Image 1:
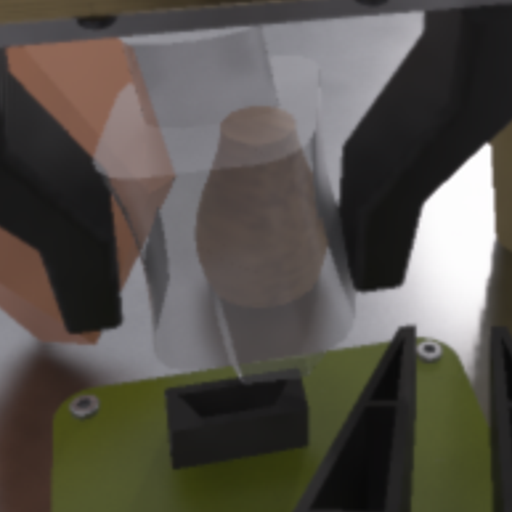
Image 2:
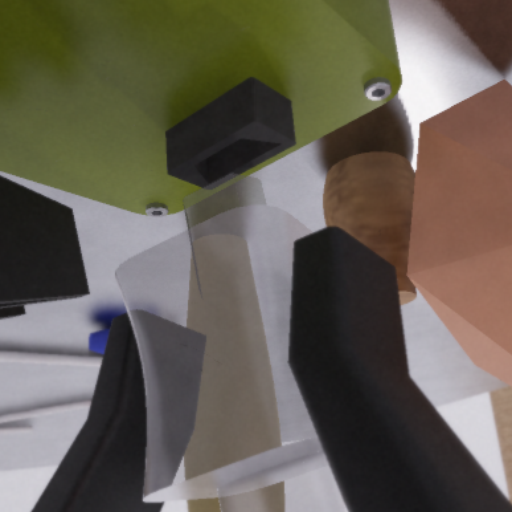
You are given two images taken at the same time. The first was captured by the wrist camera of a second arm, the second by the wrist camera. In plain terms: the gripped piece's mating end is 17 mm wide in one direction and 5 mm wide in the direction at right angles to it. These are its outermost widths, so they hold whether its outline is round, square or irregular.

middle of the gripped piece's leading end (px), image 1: [277, 369]
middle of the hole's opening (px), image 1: [236, 398]
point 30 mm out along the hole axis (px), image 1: [228, 255]
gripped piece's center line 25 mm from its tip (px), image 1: [248, 257]
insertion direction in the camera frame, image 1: [-0.03, 0.89, 0.46]
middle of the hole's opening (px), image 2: [230, 158]
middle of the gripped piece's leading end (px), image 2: [215, 190]
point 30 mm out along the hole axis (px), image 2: [242, 318]
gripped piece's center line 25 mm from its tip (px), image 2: [239, 309]
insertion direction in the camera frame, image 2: [-0.14, -0.95, 0.29]
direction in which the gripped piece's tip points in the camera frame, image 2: [-0.27, -0.89, 0.36]
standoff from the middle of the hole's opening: 2.4 mm
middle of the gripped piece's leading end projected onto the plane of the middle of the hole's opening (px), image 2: [214, 179]
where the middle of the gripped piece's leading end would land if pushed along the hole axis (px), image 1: [277, 380]
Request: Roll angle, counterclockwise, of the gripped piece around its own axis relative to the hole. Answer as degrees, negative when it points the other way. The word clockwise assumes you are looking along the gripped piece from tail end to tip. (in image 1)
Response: -14
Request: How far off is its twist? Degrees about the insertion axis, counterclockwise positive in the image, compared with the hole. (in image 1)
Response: -14
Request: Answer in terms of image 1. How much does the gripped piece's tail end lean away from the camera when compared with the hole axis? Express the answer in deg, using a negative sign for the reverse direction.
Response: -1
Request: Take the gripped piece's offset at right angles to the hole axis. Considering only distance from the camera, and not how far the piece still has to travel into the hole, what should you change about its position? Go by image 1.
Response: Move it closer to the camera
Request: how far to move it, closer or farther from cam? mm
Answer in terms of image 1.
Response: closer, 3.6 mm
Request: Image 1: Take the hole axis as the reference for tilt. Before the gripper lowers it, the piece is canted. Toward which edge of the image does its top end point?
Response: Left
